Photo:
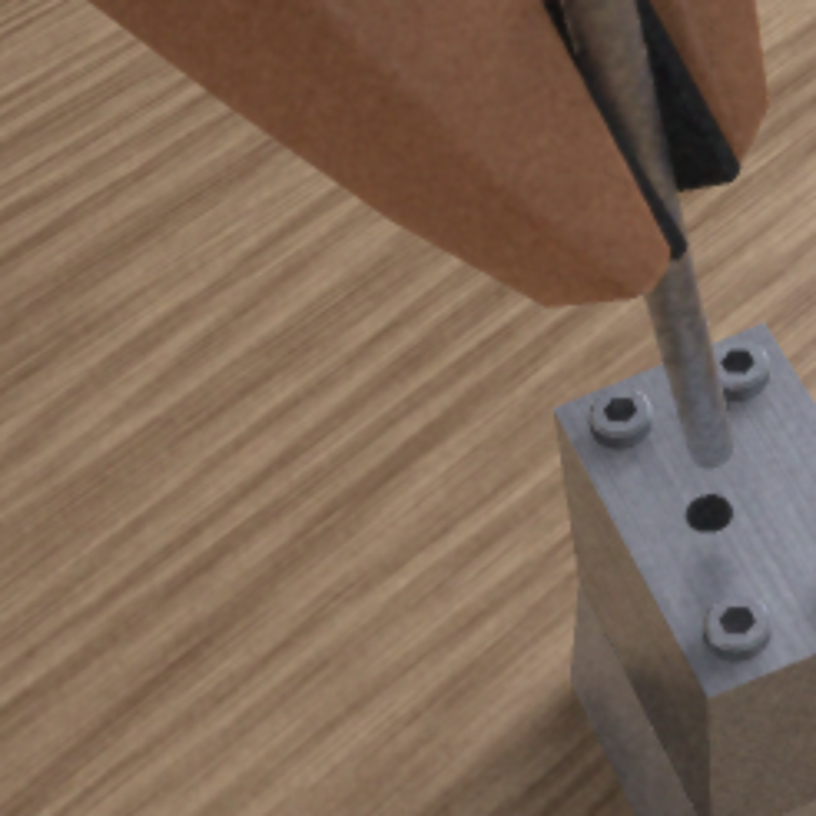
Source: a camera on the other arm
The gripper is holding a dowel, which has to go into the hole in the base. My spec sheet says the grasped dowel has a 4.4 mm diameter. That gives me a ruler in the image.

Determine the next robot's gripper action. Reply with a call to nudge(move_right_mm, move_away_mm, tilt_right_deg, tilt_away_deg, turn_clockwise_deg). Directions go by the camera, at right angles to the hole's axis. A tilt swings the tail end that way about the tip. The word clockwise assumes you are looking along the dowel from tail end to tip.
nudge(-0.4, -0.5, 7, 14, 0)

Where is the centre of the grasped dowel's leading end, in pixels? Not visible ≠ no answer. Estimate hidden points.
[711, 447]

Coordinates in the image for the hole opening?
[709, 513]

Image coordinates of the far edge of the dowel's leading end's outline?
[710, 425]

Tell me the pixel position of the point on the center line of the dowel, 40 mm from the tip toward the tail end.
[632, 138]

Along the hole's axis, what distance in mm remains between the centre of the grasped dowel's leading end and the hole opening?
8.2 mm

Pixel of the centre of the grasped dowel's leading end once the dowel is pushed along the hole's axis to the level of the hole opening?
[712, 509]
